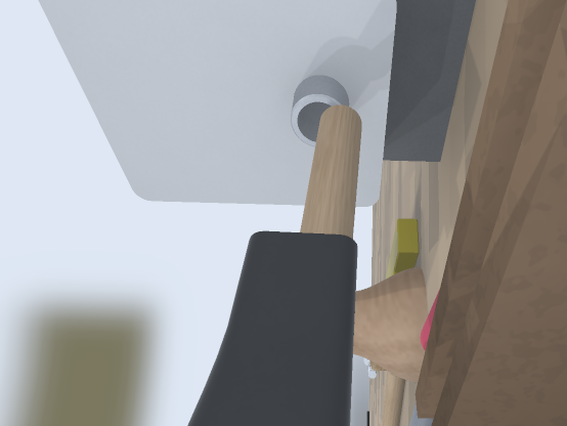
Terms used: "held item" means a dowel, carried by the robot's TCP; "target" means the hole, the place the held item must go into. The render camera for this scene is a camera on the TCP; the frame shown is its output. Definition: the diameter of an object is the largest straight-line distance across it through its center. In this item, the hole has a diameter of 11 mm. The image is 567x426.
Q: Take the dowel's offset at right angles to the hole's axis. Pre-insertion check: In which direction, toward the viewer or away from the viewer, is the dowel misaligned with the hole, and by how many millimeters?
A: Toward the viewer, 1.1 mm
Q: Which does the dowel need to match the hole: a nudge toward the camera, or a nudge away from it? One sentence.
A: It needs a nudge away from the camera.
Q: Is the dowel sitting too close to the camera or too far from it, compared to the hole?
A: Too close
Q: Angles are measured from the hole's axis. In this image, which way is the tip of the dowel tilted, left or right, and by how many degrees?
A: Right, 2 degrees
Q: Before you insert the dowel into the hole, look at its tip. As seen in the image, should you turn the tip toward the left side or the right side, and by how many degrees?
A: The left side, 2 degrees
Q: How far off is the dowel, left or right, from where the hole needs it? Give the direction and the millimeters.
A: 5.4 mm right
